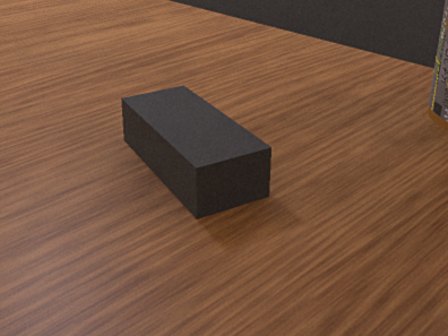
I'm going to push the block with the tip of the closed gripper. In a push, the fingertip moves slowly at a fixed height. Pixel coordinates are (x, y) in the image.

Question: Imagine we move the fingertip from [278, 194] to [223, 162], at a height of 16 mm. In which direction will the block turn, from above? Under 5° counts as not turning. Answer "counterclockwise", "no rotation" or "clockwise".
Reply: no rotation
